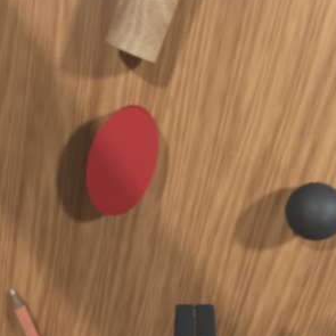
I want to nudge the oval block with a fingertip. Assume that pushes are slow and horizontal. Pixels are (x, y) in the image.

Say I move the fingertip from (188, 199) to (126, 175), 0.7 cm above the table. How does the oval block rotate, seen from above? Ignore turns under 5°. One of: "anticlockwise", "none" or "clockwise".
clockwise
